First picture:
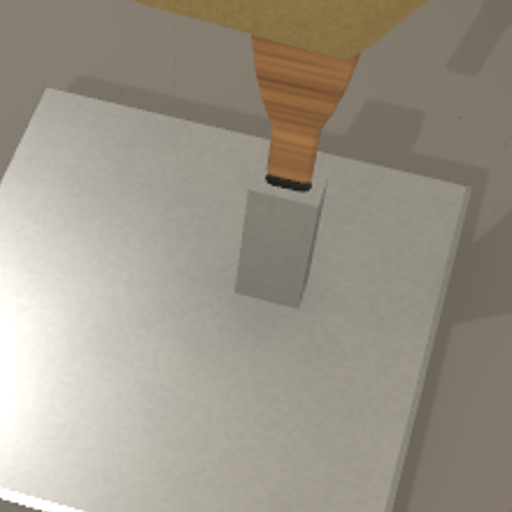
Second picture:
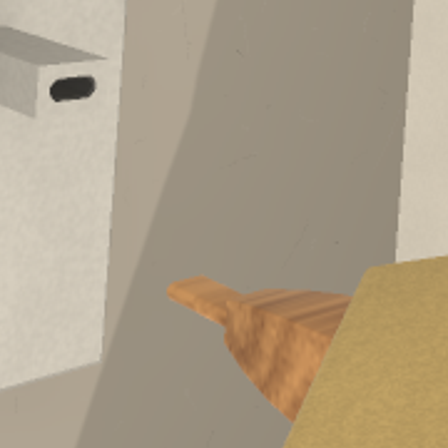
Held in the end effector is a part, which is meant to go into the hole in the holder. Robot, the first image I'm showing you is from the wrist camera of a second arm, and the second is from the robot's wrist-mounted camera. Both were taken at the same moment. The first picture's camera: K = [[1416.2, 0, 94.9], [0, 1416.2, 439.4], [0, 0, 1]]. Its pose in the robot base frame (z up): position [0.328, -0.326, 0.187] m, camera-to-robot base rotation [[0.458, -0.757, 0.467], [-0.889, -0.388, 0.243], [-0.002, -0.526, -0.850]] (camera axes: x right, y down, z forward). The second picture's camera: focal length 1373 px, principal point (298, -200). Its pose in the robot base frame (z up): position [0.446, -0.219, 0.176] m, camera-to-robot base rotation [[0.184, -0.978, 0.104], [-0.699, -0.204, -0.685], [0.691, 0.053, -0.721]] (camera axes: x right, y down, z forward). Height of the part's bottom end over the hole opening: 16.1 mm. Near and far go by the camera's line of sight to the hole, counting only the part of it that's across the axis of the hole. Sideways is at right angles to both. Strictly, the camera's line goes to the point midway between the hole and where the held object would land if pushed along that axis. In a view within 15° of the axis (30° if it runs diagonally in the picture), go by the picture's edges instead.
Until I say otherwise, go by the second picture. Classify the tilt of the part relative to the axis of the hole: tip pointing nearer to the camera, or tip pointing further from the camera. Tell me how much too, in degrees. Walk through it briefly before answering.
If it were straight, the part would be seen about 44° from end-on
It's seen about 45° from end-on
Its tail end leans 45 - 44 = 1° further from the camera, so its tip points nearer to the camera
Final answer: 1° nearer

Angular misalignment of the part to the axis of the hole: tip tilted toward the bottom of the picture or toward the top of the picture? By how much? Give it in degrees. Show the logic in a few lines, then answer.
Tip at (186, 286)
10 mm back along its center line: (265, 325)
If it were straight, that would be at (265, 325)
The difference has a component of 0.4 px toward the bottom of the picture
At about 13.35 px/mm, that's 0.4 / 13.35 = 0.0 mm
Its tail end leans asin(0.0 / 10) = 0° that way
Final answer: 0°

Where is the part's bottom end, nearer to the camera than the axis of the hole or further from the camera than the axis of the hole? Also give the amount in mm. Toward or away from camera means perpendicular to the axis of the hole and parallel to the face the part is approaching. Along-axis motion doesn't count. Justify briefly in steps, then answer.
The second picture: tip at (186, 286), hole at (73, 88)
The first picture: tip at (289, 173), hole at (288, 181)
Let g be the gap along the axis, d the offset away from the second picture's camera, and s the offset downward in the second picture
s ≈ 11.7 mm
In the second picture it looks 14.9 mm out along the axis: 0.61 g + 0.79 d - 0.06 s = 14.9
In the first picture it looks 0.7 mm out along the axis: 0.68 g - 0.39 d - 0.62 s = 0.7
Solving: g = 16.0 mm, d = 7.4 mm
Final answer: 7.4 mm further

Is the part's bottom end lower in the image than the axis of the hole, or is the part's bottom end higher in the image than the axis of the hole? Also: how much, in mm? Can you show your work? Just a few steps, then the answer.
Tip at (186, 286), hole at (73, 88)
Gap along the axis ≈ 16.1 mm
Pushed straight in, it lands at (77, 233)
Its miss has a component of 132.0 px toward the bottom of the picture
Scale that way ≈ 11.26 px/mm
Offset = 132.0 / 11.26 = 11.7 mm
Final answer: 11.7 mm lower
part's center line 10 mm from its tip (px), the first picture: (302, 95)
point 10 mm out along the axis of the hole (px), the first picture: (299, 115)
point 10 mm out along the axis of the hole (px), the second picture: (138, 111)
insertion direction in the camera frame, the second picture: [-0.69, -0.05, 0.72]
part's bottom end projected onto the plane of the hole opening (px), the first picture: (271, 281)
